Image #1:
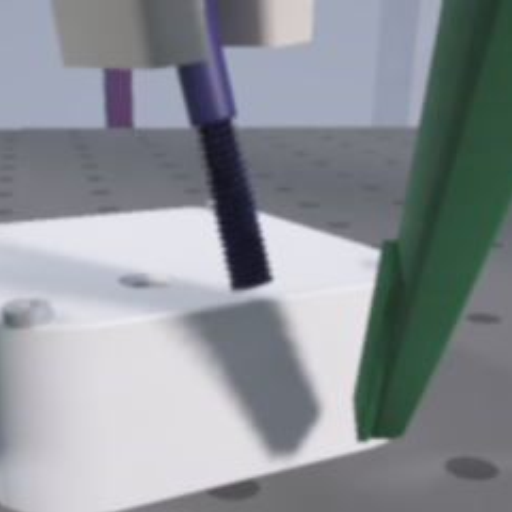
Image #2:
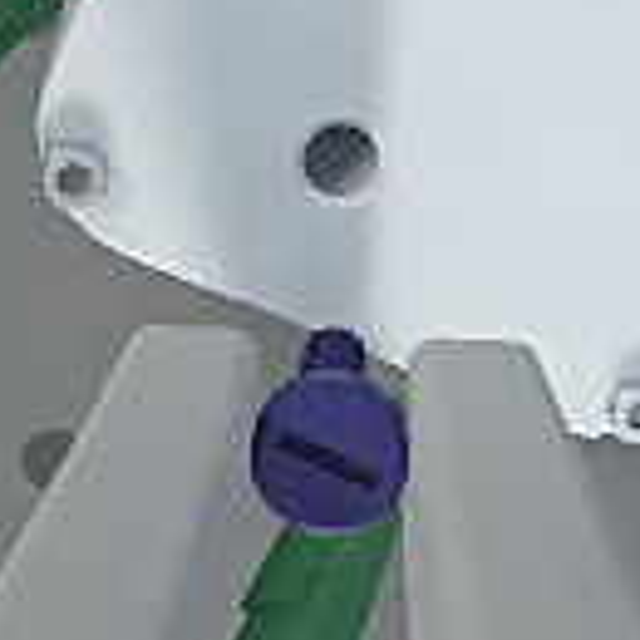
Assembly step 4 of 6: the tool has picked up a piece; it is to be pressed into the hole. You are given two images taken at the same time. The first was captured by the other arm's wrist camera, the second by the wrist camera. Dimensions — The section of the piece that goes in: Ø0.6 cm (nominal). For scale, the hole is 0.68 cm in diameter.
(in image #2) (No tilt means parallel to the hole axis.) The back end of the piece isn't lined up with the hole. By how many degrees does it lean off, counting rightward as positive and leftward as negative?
-2°
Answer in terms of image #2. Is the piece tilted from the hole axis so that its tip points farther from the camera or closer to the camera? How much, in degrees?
15° farther
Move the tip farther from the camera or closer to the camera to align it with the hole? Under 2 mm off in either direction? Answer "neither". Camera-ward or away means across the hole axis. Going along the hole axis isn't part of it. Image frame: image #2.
Closer
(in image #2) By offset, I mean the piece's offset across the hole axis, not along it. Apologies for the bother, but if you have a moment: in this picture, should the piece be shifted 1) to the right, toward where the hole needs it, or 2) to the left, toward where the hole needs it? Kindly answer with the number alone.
1
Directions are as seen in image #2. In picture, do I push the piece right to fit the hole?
Yes
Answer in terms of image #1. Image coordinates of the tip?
(252,285)
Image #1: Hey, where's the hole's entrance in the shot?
(148,280)
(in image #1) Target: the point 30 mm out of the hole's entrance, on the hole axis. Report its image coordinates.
(141,37)
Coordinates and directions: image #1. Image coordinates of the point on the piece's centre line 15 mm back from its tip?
(223,163)
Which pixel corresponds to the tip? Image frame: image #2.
(334,356)
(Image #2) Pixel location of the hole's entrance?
(342,164)
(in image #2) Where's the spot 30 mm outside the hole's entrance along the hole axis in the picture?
(371,303)
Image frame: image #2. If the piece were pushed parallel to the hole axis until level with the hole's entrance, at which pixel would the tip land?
(332,346)
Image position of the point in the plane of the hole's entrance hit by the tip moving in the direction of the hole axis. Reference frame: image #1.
(251,302)
